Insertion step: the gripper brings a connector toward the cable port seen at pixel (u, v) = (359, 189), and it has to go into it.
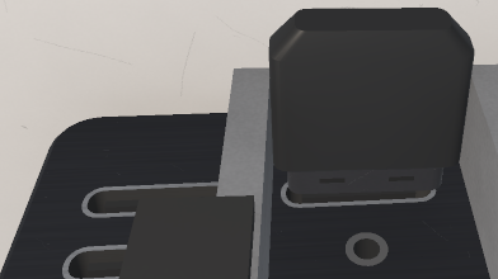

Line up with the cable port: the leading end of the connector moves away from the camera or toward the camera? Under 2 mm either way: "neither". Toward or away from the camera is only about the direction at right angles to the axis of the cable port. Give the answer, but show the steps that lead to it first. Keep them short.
Leading end at (365, 182), cable port at (359, 189)
Gap along the axis ≈ 10.7 mm
Pushed straight in, it lands at (363, 215)
Its miss has a component of 25.6 px toward the camera
Scale that way ≈ 3.04 px/mm
Offset = 25.6 / 3.04 = 8.4 mm
Final answer: Away
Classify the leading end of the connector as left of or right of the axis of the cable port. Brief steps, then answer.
Leading end at (365, 182), cable port at (359, 189)
Gap along the axis ≈ 10.7 mm
Pushed straight in, it lands at (363, 215)
Its miss has a component of 5.6 px right
Scale that way ≈ 4.18 px/mm
Offset = 5.6 / 4.18 = 1.3 mm
Final answer: Right
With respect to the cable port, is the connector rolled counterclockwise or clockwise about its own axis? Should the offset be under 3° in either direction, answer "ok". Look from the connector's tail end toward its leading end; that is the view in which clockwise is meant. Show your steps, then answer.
Across its leading end, its midline runs from (288, 184) to (440, 180)
Matched to the cable port, that would run from (288, 185) to (440, 178)
So it's rolled about 1° clockwise
Final answer: ok
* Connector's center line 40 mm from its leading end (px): (372, 34)
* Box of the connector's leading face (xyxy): [288, 169, 442, 195]
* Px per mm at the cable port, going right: 4.1
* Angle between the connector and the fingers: 89°
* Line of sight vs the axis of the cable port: 46°
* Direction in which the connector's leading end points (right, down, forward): [-0.04, 0.84, 0.53]
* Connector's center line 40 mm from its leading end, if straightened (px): (372, 33)
